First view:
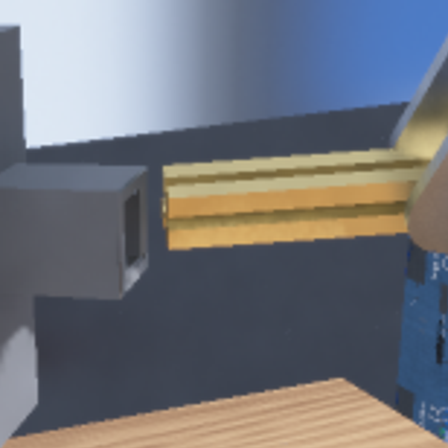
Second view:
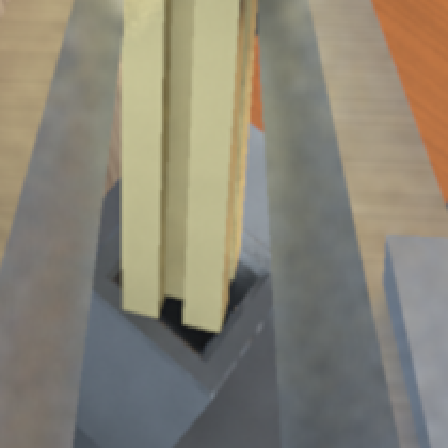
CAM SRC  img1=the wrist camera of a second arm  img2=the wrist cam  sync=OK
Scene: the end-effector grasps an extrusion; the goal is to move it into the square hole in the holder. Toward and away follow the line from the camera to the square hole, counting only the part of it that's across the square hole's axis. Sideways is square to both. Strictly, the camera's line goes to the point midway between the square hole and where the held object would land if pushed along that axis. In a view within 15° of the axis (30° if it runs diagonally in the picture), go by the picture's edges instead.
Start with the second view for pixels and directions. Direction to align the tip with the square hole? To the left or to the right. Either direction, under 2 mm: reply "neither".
neither

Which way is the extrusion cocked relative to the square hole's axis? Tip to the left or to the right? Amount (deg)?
20° right

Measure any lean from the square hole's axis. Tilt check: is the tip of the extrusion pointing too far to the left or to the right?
right

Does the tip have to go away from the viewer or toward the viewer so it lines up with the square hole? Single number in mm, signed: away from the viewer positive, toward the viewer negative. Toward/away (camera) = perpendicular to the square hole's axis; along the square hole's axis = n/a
+4.3

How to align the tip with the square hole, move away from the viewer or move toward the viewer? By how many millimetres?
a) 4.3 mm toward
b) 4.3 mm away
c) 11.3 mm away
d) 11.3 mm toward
b

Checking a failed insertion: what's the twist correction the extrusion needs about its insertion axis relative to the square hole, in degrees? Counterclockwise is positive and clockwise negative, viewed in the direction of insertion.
-19°
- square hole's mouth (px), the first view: (134, 231)
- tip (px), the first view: (165, 207)
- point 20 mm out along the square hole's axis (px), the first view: (253, 236)
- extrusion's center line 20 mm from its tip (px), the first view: (285, 198)
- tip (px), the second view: (182, 279)
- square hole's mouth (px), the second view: (189, 274)
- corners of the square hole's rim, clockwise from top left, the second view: (176, 201), (262, 273), (204, 353), (114, 276)
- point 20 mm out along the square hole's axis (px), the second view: (254, 181)
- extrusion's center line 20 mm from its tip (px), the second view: (187, 144)
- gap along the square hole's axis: 5.3 mm
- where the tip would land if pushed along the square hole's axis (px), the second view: (166, 302)
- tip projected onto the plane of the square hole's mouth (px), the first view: (134, 206)

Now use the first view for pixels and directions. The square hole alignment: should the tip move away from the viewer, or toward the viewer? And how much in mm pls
1.0 mm away

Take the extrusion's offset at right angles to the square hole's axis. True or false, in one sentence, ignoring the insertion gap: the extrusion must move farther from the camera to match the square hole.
True, it must move farther from the camera.
